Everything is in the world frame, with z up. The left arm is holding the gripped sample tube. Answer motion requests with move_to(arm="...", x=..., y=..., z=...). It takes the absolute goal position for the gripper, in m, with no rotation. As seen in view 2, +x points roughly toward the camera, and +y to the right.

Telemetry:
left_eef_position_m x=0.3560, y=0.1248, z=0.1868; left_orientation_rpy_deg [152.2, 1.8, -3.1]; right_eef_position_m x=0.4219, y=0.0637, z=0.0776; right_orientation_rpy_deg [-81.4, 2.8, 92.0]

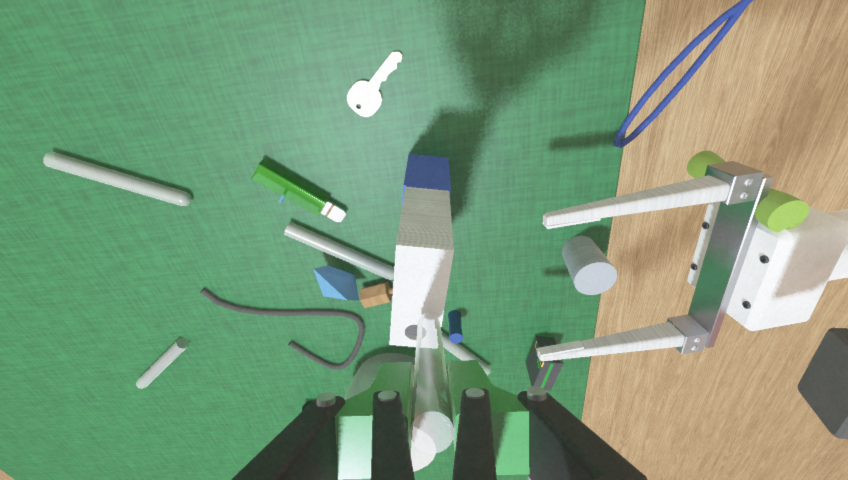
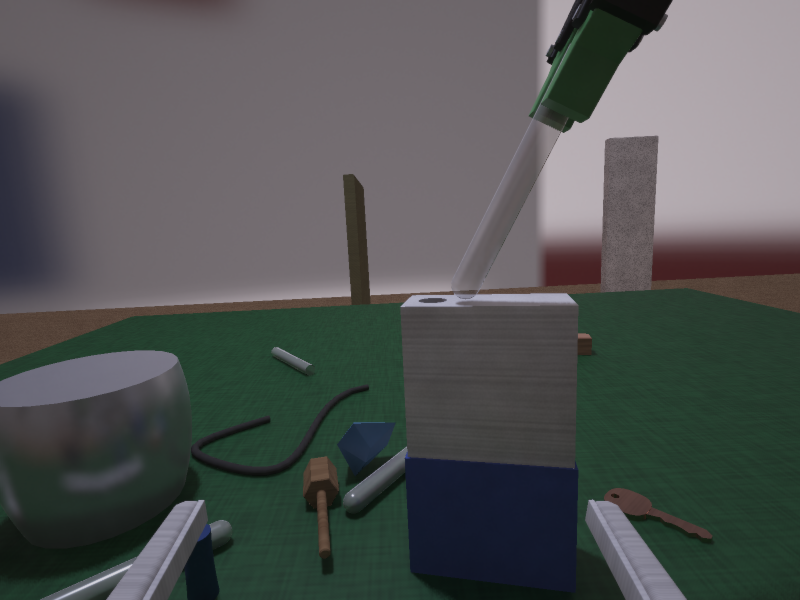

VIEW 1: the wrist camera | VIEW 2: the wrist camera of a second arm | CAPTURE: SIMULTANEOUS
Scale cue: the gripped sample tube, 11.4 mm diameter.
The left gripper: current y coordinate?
0.1248 m
